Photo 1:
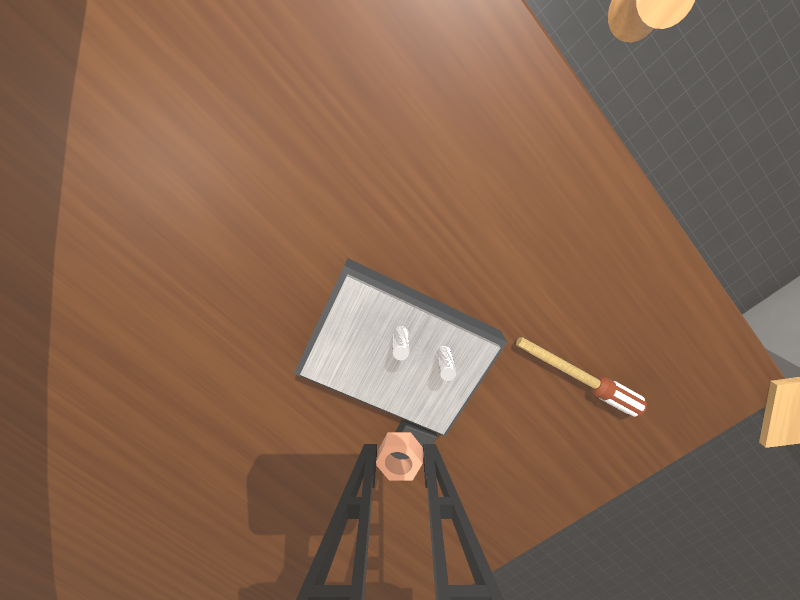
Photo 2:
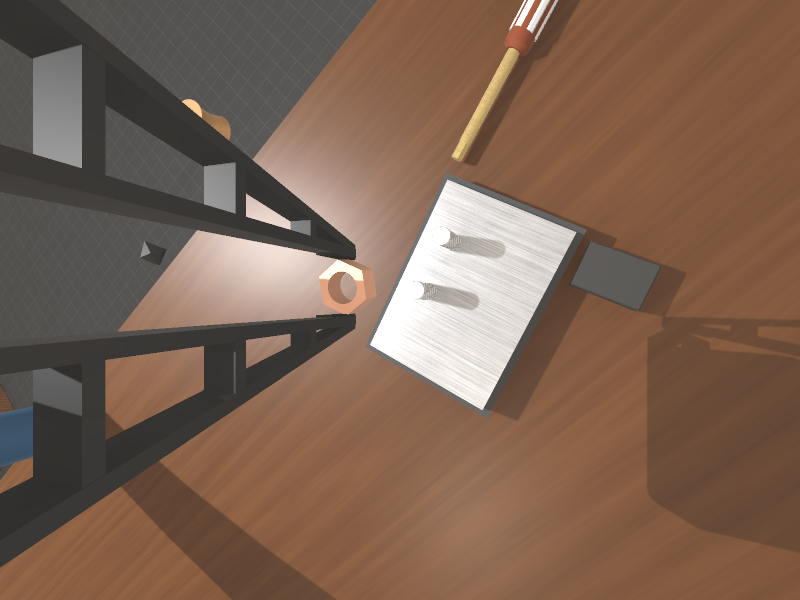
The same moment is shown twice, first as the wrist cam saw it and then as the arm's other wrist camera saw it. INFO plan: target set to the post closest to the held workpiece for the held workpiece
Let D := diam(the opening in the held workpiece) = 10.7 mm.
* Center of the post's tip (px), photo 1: (400, 353)
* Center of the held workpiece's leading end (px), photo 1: (401, 448)
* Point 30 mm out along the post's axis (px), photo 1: (401, 381)
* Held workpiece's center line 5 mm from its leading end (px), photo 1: (399, 457)
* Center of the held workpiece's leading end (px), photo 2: (354, 285)
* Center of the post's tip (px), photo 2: (415, 290)
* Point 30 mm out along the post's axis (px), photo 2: (396, 288)
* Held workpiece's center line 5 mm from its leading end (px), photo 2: (347, 286)
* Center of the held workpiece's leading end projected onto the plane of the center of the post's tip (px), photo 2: (418, 290)
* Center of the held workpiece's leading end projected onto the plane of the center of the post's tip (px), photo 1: (400, 355)
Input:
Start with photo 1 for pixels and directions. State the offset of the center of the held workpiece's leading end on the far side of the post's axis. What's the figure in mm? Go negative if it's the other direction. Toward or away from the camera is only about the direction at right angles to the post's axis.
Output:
1.6
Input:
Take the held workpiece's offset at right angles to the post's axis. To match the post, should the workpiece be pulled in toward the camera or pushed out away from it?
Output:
Pulled in
